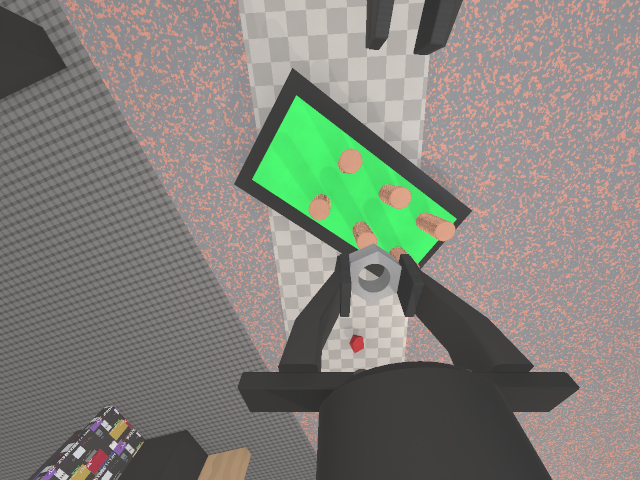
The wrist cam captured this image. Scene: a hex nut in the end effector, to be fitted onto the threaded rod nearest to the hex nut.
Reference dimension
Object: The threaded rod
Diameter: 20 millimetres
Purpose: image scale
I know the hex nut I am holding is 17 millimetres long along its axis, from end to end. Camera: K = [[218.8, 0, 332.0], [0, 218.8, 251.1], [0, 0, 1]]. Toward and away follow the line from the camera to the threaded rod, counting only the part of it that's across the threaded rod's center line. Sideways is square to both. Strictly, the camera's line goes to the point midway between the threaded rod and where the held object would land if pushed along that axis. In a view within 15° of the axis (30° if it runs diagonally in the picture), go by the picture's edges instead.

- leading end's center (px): (370, 267)
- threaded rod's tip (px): (367, 242)
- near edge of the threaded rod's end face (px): (363, 233)
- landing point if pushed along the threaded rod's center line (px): (360, 244)
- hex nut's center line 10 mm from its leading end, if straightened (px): (372, 273)
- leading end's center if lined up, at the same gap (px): (378, 264)
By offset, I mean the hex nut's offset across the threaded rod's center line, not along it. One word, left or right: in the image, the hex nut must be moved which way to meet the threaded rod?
right
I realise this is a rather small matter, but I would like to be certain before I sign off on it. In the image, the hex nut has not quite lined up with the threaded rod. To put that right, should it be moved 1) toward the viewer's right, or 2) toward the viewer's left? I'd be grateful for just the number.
1
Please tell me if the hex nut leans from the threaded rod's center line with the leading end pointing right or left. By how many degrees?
1 degree right
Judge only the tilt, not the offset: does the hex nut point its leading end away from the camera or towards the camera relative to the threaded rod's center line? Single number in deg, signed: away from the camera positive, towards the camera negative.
1
